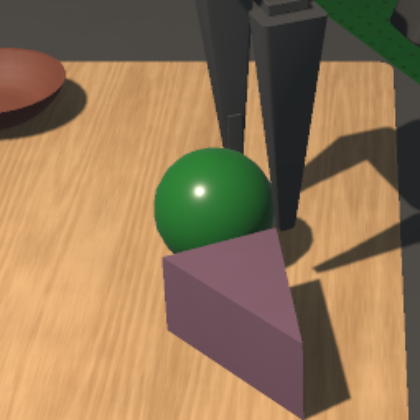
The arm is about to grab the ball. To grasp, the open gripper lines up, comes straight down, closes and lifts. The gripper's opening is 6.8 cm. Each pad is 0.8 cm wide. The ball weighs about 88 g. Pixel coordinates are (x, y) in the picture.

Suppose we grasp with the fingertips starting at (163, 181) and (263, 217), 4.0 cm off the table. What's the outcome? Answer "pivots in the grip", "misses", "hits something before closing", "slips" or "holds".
holds
